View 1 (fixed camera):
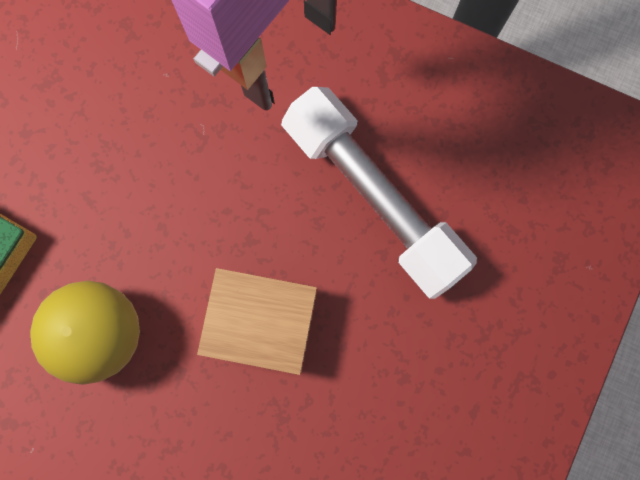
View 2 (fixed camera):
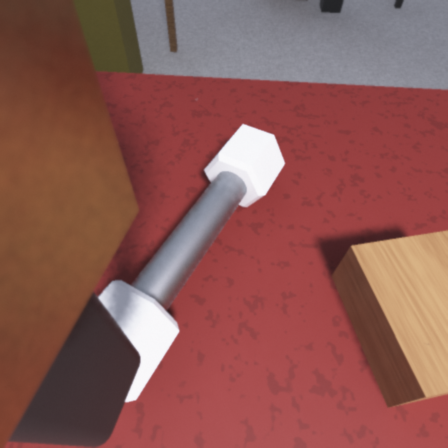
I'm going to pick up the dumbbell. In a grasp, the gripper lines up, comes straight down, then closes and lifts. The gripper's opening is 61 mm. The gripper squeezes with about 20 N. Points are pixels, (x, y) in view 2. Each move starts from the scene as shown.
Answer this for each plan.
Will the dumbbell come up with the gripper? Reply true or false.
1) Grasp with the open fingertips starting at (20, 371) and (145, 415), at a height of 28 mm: false
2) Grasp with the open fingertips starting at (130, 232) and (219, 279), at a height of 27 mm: false
